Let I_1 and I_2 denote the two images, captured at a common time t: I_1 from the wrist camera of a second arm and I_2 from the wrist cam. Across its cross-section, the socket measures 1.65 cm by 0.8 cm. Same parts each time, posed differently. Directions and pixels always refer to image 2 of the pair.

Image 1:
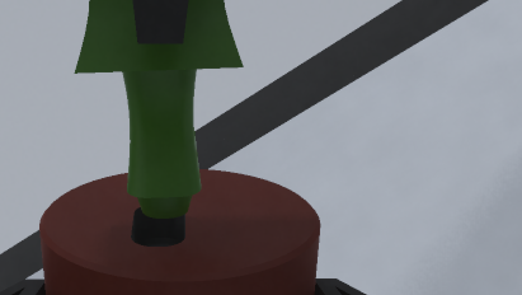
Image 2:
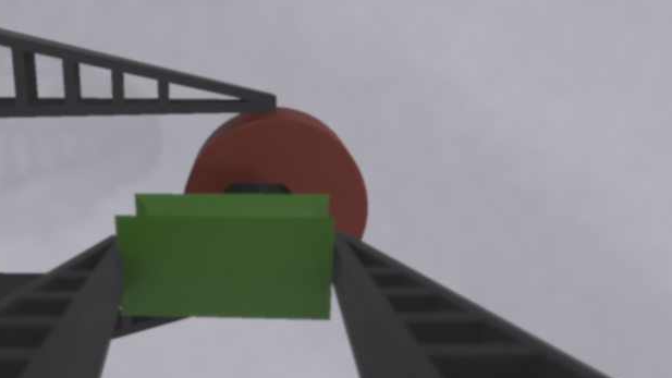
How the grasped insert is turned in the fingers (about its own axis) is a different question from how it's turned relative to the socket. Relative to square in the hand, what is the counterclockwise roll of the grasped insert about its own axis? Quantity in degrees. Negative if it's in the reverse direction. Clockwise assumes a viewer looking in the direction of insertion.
-0.1
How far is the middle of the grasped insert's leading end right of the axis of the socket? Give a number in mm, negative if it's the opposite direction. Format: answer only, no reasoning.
-4.2
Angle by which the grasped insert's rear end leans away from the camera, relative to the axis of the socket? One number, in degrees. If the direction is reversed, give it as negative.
-1.3
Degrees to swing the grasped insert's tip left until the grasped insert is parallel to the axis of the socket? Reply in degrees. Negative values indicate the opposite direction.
2.7
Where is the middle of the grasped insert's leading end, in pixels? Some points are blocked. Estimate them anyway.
[238, 210]
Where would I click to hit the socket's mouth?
[257, 199]

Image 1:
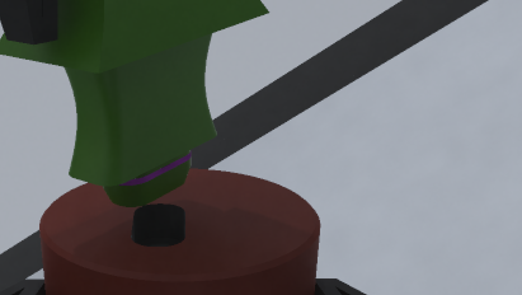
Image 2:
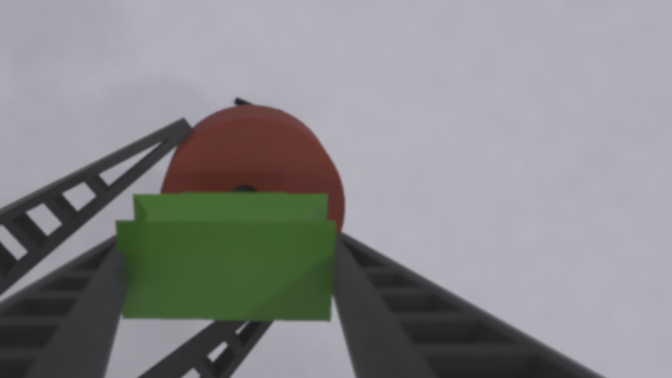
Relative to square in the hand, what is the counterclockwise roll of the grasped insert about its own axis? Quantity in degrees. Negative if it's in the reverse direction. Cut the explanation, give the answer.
0.0
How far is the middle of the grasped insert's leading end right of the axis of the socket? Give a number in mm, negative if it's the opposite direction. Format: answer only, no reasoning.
1.2
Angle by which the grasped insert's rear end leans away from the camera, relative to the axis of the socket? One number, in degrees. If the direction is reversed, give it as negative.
0.3
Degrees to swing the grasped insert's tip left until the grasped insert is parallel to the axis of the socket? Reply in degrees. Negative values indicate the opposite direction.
2.9
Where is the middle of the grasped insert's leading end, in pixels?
[234, 206]
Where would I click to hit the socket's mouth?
[229, 212]

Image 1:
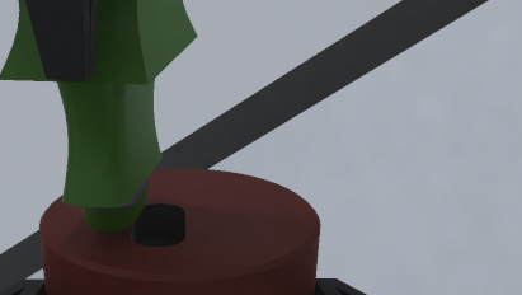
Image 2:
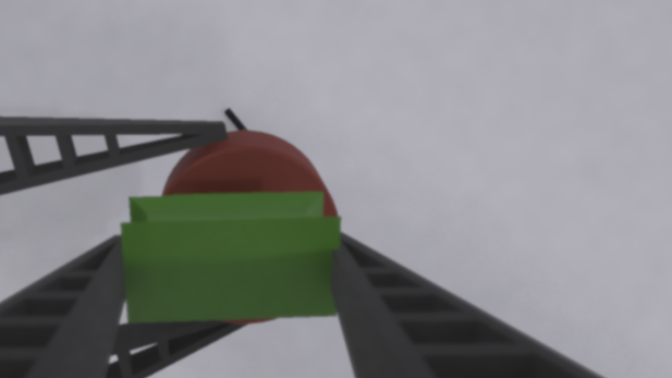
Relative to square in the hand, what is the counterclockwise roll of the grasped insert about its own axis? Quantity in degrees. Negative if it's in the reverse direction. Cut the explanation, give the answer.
0.0
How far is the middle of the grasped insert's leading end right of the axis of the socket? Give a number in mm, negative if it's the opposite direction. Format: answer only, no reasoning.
-1.0
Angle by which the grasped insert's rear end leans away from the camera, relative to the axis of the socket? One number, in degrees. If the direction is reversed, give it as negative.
-0.3
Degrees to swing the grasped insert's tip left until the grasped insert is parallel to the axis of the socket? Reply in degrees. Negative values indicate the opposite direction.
-2.2
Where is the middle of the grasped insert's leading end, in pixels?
[222, 207]
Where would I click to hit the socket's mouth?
[226, 231]

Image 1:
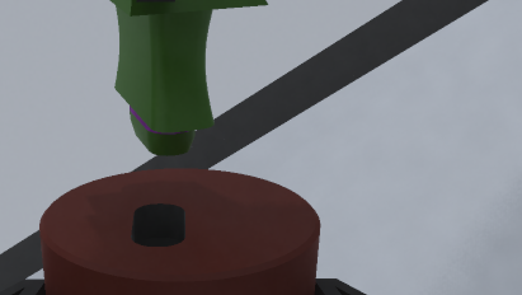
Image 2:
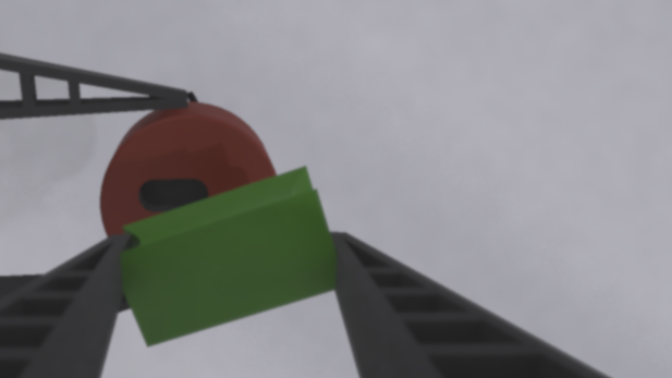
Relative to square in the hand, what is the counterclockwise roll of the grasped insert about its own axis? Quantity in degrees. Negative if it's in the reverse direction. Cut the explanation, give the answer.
18.1
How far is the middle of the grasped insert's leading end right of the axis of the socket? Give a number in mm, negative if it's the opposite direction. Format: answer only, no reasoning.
12.5
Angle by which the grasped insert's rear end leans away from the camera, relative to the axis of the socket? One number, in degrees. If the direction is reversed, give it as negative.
-0.3
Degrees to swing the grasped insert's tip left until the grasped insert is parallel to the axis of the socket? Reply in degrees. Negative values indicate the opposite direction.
2.4
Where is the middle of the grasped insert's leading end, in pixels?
[227, 206]
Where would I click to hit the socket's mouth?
[173, 195]

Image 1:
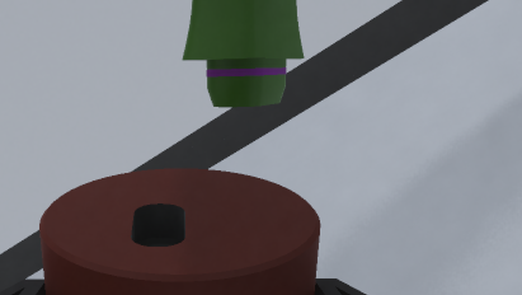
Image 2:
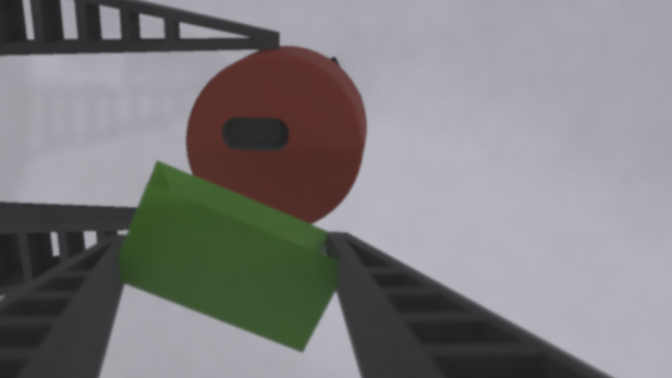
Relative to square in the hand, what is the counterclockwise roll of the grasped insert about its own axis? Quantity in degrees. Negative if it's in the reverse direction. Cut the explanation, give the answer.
-24.0
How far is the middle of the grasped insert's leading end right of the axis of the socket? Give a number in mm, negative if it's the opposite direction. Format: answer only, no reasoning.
-2.3
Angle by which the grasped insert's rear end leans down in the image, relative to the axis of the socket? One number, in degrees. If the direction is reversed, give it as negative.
-1.4
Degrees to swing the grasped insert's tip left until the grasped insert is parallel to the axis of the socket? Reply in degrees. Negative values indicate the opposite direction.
-12.7
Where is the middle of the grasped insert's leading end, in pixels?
[228, 206]
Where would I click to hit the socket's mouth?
[255, 134]
